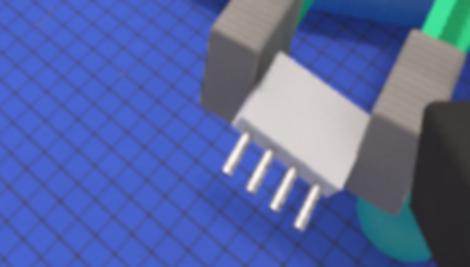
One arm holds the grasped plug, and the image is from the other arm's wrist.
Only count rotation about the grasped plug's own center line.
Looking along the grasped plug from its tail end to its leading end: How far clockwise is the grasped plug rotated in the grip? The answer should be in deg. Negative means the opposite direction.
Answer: -18
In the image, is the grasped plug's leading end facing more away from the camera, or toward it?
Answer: toward
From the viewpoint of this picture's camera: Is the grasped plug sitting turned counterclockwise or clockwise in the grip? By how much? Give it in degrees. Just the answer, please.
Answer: 18° clockwise
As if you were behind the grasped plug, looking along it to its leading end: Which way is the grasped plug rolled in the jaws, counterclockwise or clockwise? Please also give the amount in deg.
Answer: 18° counterclockwise
